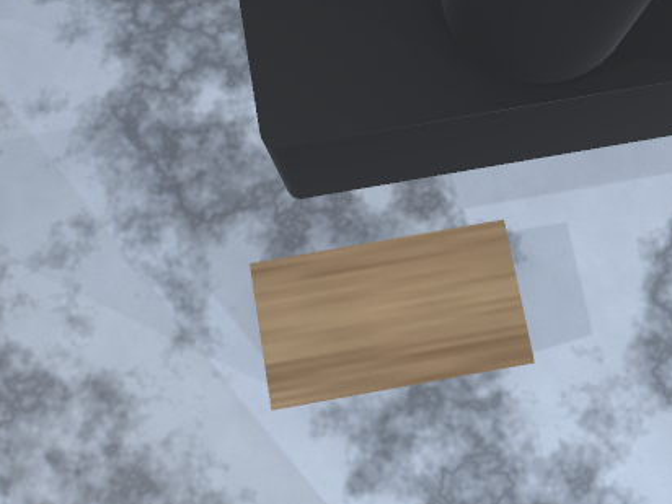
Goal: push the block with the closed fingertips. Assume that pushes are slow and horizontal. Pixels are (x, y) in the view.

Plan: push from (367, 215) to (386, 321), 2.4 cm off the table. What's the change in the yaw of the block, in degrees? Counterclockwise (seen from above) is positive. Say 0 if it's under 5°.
0
